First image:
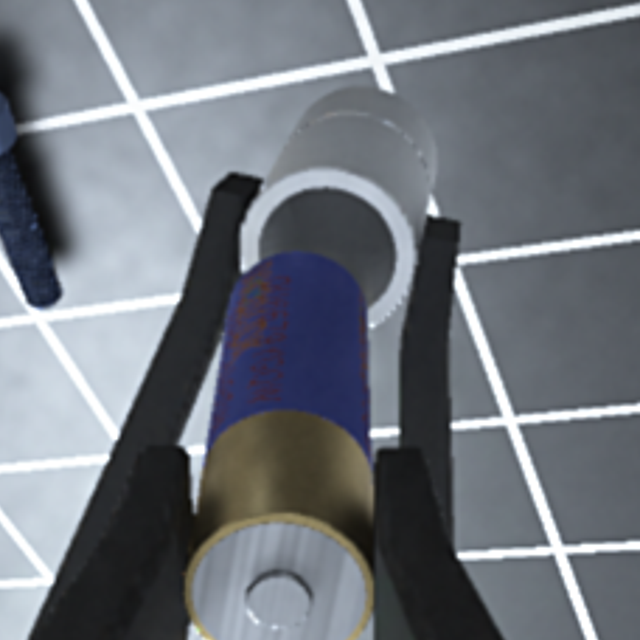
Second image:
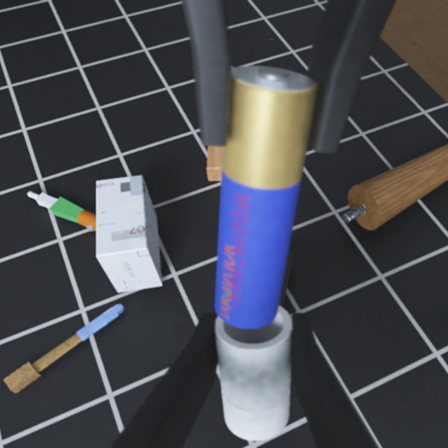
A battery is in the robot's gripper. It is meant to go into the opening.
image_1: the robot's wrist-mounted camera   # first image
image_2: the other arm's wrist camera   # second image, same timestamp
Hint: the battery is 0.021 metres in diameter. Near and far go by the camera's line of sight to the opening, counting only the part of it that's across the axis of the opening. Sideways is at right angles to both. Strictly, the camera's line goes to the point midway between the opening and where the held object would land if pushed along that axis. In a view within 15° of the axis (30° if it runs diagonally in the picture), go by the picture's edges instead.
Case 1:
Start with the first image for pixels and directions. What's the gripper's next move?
Swing the battery's tail end 7° left, pivoting on its tip. Move the battery 0.0008 m right and 0.0060 m to the near side. Then guide it straight in.
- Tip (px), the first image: (298, 314)
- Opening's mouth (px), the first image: (327, 254)
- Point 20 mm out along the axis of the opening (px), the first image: (308, 302)
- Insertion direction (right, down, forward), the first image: [0.12, -0.45, 0.89]
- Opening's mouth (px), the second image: (253, 322)
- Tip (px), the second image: (246, 307)
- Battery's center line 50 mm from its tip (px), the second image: (263, 162)
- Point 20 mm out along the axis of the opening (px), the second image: (251, 277)
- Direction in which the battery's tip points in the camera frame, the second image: [-0.13, 0.75, 0.65]
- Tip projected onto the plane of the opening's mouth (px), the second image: (247, 333)
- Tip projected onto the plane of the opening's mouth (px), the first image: (309, 286)

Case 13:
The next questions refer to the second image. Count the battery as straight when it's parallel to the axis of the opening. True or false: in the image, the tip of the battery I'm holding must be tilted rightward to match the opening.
True
